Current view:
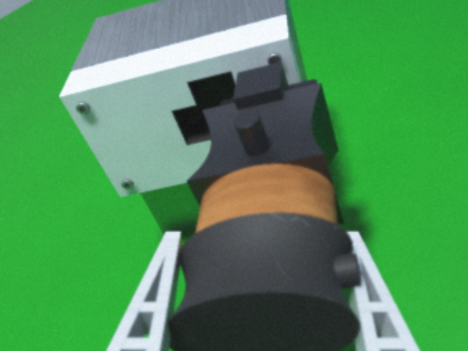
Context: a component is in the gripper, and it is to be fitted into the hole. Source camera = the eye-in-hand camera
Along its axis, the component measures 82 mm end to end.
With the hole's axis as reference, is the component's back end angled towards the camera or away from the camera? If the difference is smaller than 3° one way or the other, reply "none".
none

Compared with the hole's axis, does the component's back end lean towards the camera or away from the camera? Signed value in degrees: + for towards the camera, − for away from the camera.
-1.4

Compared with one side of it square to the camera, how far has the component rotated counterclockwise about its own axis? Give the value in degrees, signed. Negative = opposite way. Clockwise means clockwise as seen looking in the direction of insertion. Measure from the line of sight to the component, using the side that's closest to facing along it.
19.3

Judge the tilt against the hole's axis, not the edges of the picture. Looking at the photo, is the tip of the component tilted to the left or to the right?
To the right.

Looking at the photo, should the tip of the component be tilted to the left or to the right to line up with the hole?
To the left.

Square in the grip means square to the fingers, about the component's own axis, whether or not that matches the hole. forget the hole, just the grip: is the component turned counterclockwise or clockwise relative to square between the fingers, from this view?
counterclockwise

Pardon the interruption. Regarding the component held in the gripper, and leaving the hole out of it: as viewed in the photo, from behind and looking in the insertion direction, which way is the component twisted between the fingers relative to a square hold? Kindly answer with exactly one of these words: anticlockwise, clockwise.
anticlockwise

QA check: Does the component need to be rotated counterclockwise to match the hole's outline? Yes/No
No

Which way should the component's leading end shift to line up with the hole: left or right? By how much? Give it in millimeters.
Left, 15.8 mm

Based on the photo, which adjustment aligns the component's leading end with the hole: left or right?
Left

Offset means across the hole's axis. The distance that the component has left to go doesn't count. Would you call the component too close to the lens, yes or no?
Yes

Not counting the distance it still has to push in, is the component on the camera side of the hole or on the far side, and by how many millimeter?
On the camera side, 7.1 mm.

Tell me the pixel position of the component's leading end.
[273, 106]

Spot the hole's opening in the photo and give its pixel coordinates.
[224, 117]

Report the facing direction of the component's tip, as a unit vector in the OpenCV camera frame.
[0.06, -0.70, 0.71]

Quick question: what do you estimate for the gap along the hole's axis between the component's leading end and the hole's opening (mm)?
4.0 mm

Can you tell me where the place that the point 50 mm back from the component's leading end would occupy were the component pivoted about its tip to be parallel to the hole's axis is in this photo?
[280, 219]

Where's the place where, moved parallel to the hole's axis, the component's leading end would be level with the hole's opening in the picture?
[273, 99]
